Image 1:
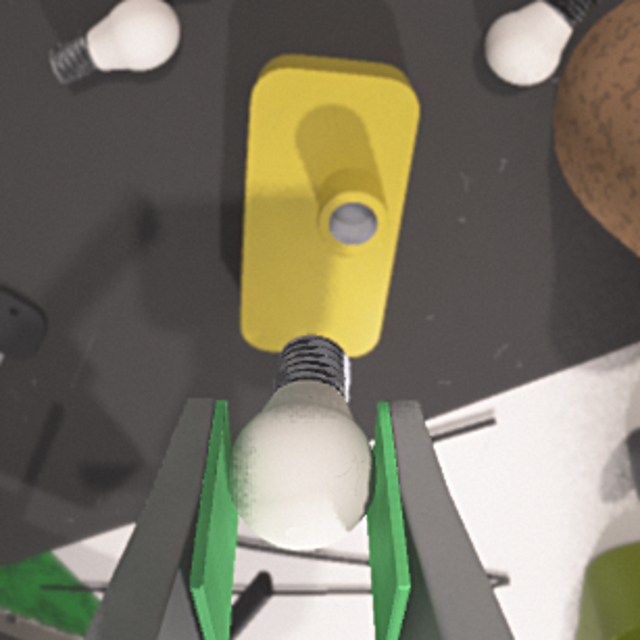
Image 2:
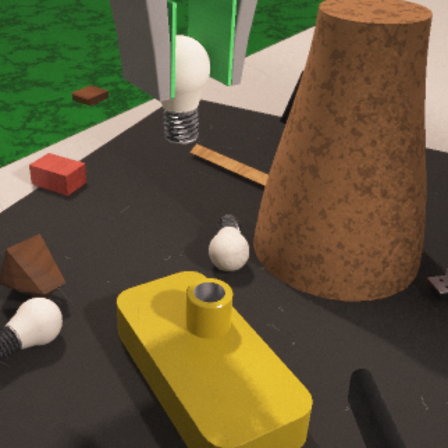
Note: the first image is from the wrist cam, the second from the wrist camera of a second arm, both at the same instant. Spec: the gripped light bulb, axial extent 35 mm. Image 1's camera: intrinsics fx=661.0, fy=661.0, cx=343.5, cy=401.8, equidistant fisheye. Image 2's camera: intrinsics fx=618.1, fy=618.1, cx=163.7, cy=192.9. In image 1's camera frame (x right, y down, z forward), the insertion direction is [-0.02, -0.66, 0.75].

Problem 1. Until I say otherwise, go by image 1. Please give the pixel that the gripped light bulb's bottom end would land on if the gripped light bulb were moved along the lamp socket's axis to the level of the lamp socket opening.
(317, 195)

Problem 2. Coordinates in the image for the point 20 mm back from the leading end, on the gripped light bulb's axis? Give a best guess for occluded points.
(304, 449)

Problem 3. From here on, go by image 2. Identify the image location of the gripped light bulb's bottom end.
(181, 137)

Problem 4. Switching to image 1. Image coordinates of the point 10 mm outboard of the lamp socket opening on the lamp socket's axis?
(354, 242)

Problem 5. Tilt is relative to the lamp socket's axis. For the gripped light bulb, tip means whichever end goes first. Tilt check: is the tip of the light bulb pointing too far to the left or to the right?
right

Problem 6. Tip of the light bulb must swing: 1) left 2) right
1

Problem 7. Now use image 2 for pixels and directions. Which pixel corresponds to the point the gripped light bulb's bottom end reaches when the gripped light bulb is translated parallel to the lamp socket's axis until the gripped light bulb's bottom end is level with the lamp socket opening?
(179, 289)

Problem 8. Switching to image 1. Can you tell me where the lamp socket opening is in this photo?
(353, 224)

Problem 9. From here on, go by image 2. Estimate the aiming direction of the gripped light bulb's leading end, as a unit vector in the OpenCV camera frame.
[0.05, 0.85, 0.53]

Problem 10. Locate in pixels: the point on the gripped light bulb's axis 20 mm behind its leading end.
(179, 82)

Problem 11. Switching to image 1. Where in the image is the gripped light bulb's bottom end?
(313, 362)

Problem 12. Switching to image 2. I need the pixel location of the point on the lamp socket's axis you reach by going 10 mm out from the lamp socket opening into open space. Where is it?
(210, 272)

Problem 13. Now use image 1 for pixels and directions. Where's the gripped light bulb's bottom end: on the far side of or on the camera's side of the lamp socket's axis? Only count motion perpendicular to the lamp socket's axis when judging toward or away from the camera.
Camera's side

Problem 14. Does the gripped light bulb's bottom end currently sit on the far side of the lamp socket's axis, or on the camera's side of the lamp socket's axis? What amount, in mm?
8.2 mm to the camera's side

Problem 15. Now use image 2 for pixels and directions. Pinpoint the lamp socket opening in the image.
(209, 292)

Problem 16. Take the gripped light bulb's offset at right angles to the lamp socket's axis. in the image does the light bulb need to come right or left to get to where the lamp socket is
right

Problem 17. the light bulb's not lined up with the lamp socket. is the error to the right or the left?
to the left

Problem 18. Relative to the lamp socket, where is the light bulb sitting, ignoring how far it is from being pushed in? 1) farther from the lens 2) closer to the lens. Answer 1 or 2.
1
